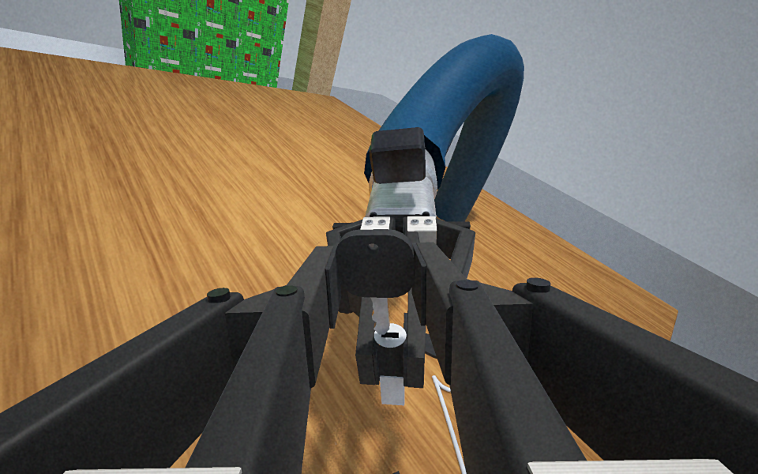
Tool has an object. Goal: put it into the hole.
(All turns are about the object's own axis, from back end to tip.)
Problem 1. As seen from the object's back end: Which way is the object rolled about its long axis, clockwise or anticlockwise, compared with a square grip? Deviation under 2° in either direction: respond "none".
clockwise
